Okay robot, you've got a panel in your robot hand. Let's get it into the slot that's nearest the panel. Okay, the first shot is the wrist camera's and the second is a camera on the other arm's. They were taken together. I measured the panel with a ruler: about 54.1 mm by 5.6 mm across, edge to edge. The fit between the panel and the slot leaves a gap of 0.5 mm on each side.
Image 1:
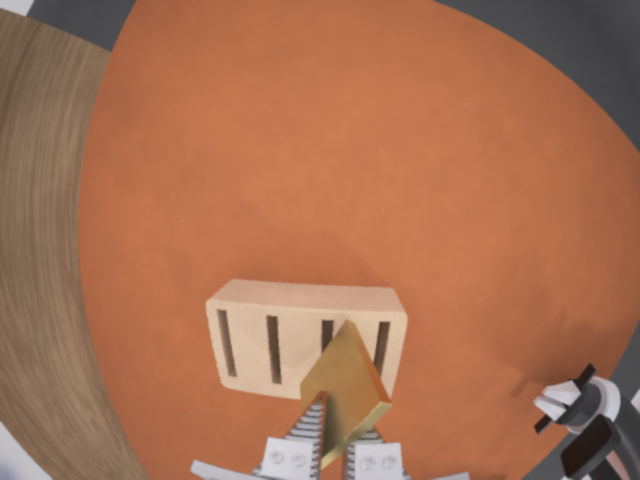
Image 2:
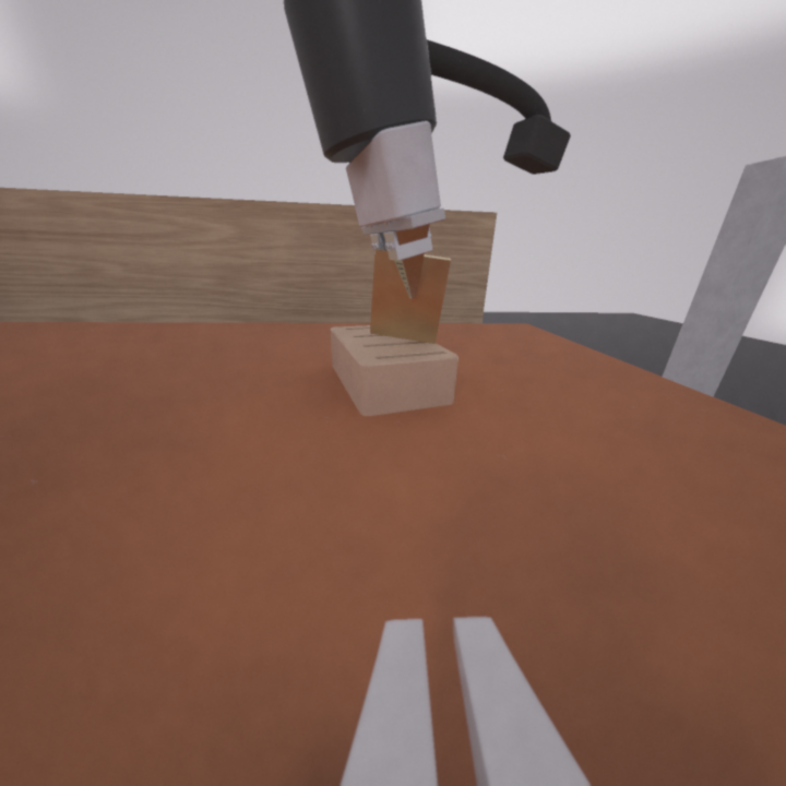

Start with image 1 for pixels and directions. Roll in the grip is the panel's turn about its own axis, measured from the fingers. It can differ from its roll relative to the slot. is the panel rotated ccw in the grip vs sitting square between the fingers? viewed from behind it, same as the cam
no
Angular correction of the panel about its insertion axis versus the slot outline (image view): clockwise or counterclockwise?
counterclockwise
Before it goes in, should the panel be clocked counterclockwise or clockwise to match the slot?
counterclockwise
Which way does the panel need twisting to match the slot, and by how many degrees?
Counterclockwise, 28.9°
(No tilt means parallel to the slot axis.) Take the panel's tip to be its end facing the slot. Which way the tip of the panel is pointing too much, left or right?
It points too much to the left.
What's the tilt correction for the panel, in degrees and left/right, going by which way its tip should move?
10.4° right
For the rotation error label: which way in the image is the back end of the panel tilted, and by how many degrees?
Right, 10.4°
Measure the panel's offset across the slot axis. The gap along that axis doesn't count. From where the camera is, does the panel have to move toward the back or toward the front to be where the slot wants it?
back
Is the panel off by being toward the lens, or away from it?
Toward the lens, 5.5 mm.
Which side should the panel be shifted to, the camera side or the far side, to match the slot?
The far side, 5.5 mm.
